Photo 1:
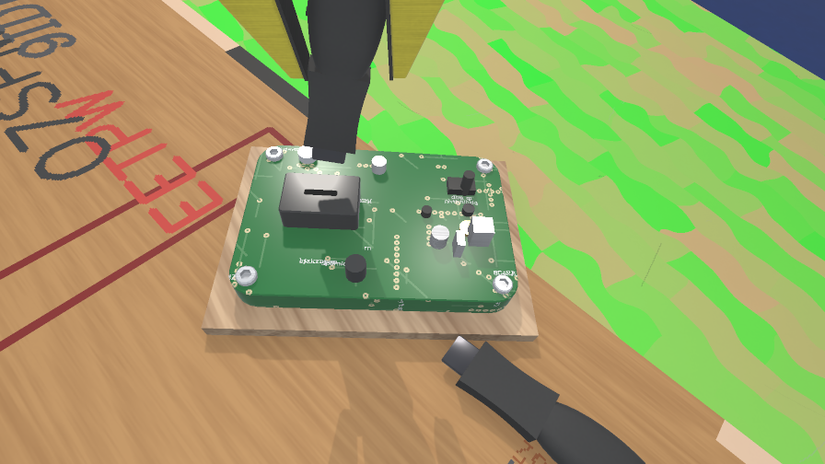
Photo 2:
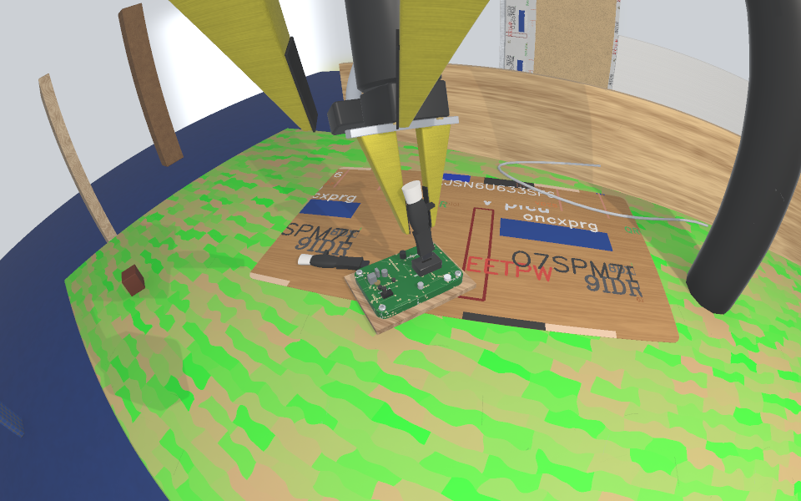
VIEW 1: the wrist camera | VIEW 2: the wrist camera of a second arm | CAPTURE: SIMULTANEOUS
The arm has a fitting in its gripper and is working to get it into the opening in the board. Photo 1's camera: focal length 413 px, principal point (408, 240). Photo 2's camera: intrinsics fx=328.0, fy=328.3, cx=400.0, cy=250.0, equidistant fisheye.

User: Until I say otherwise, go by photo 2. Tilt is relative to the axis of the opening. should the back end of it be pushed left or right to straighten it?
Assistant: right

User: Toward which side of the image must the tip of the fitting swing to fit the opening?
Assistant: Left

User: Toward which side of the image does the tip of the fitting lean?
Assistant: Right

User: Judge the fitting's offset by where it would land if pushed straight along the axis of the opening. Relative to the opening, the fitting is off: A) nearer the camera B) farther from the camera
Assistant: A

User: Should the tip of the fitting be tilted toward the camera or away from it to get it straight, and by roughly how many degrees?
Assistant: Toward the camera, 3°

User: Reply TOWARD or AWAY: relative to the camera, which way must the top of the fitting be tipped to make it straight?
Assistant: AWAY

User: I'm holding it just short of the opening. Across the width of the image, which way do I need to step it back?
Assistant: To the left.
